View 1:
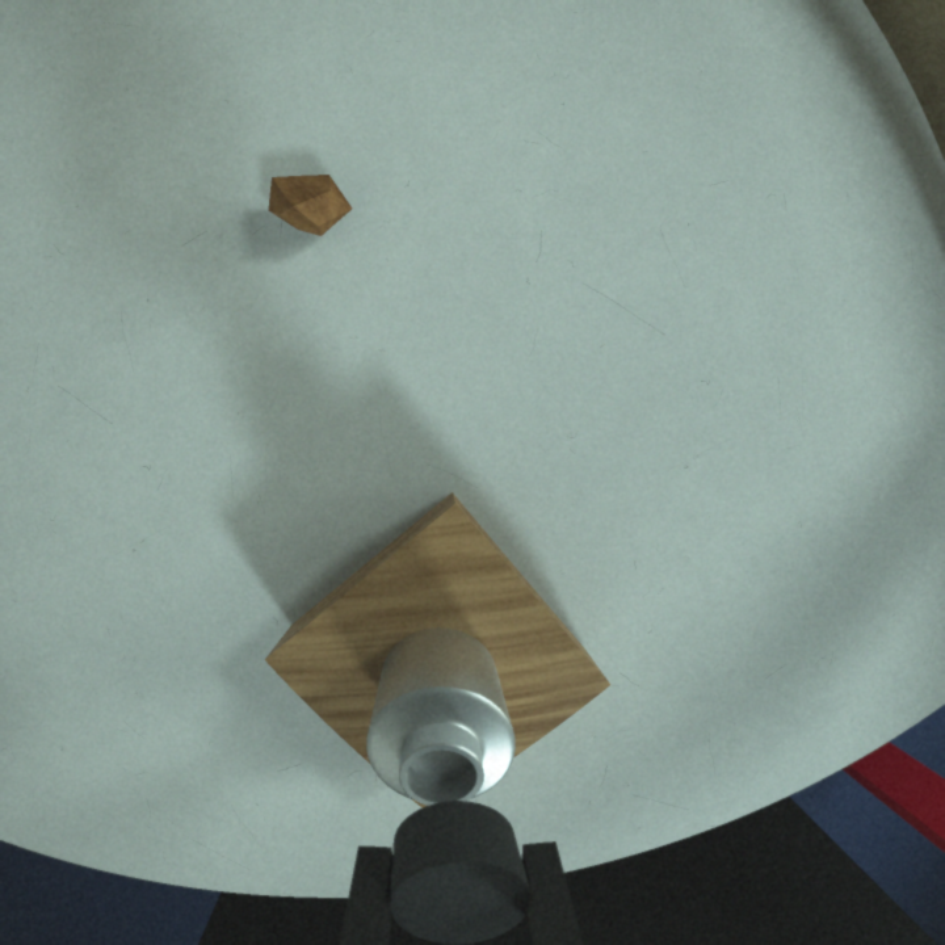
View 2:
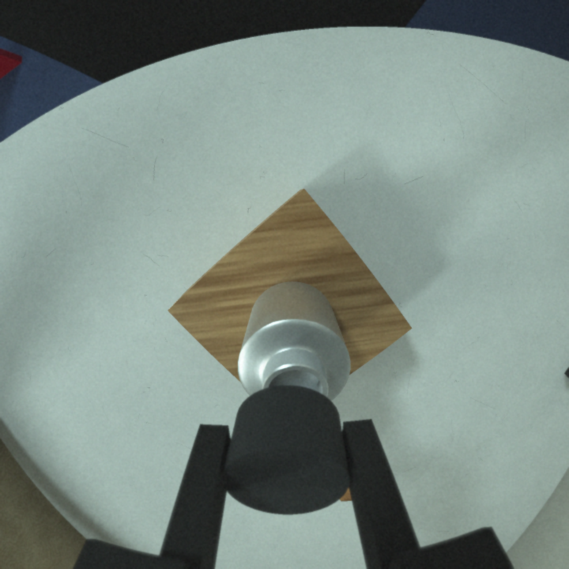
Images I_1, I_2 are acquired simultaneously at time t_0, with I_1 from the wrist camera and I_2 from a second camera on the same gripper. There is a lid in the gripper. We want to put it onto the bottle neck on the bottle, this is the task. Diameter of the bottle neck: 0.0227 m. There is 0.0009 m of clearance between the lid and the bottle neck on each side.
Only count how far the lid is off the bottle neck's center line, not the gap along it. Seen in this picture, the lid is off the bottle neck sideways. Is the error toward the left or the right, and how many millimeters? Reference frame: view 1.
Toward the right, 2.4 mm

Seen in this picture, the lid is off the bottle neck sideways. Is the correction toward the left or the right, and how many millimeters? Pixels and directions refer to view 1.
Toward the left, 2.4 mm

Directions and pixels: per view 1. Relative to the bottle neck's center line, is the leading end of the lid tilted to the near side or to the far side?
far side

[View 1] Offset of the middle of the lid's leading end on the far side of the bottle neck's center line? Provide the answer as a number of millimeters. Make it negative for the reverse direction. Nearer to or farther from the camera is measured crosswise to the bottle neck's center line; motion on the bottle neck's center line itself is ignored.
+5.0

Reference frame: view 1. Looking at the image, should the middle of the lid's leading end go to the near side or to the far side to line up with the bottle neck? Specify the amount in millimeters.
near side, 5.0 mm
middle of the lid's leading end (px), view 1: [454, 843]
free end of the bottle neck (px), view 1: [441, 777]
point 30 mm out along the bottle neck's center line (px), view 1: [444, 856]
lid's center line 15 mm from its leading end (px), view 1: [459, 887]
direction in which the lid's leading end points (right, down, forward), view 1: [-0.09, -0.01, 1.00]
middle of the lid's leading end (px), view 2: [288, 424]
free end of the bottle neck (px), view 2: [295, 392]
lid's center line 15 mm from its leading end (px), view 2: [286, 467]
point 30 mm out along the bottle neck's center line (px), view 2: [297, 459]
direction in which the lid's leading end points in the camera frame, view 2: [0.04, -0.33, 0.94]
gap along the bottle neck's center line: 21.1 mm
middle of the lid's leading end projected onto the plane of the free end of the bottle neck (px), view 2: [287, 380]
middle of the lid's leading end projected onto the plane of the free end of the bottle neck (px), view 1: [451, 791]

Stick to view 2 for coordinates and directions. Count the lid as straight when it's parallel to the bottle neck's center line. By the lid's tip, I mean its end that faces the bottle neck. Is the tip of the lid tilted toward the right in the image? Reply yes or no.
yes

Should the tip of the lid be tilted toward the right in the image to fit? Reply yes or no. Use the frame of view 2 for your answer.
no
